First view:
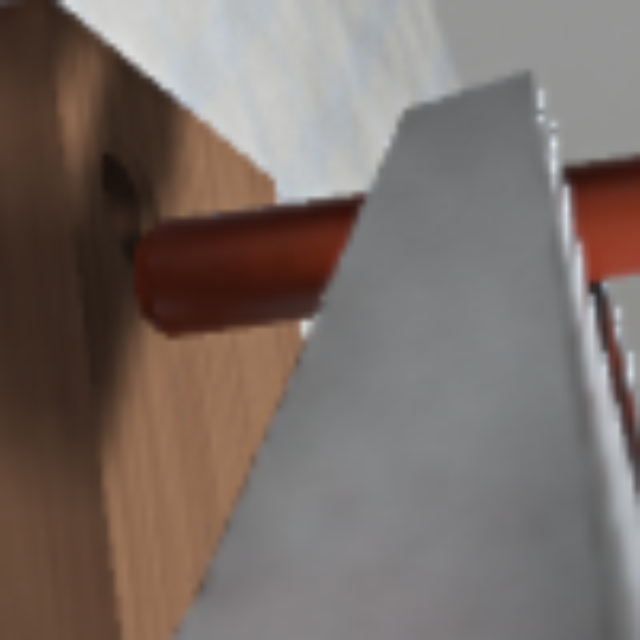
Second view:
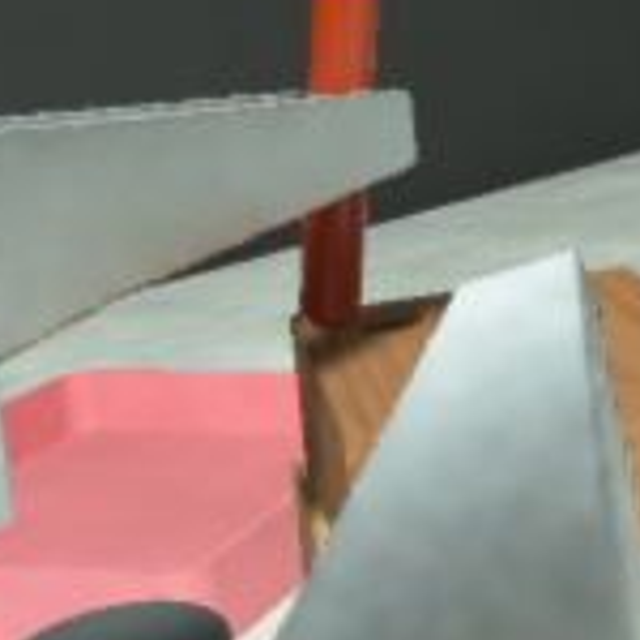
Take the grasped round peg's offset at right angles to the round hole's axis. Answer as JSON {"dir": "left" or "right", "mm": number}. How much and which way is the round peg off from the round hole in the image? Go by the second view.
{"dir": "left", "mm": 7}

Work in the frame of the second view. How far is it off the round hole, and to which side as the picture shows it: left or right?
7 mm to the left

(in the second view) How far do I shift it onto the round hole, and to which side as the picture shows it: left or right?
7 mm to the right

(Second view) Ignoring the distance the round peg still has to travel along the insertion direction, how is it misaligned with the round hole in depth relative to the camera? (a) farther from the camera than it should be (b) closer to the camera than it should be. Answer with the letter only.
b

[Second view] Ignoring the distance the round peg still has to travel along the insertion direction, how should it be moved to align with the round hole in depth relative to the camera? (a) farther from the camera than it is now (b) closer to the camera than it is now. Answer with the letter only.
a

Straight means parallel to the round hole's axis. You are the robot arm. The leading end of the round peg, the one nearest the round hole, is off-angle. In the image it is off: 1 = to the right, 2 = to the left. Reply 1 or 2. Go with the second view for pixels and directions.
2

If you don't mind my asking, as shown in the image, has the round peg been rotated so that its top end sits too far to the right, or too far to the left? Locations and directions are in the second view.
Its top end sits 9° too far to the right.

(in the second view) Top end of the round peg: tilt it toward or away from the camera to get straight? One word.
away

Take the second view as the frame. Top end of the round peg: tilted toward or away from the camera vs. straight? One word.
toward

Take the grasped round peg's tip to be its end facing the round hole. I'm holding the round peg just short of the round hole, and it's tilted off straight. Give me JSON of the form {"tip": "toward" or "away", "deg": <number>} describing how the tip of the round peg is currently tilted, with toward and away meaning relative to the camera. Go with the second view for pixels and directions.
{"tip": "away", "deg": 6}
